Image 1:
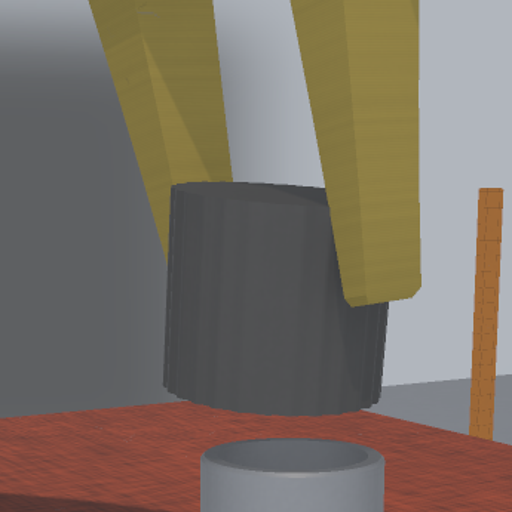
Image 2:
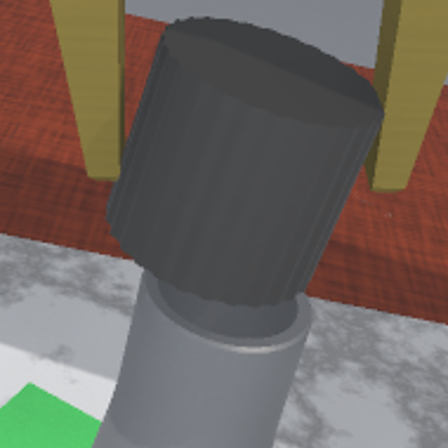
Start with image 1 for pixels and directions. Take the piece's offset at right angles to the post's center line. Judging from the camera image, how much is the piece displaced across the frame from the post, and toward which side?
2.8 mm toward the left
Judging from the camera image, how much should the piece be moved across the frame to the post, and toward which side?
2.8 mm toward the right
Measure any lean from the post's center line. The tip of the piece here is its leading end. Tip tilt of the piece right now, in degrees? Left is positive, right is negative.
+3°
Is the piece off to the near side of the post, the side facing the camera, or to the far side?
far
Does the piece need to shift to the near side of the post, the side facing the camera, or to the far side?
near
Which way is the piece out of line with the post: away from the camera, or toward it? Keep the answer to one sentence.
It is out of line away from the camera.
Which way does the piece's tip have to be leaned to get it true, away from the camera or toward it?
Toward
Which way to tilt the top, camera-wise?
Away from the camera.
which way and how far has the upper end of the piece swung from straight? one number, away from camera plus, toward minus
-5°
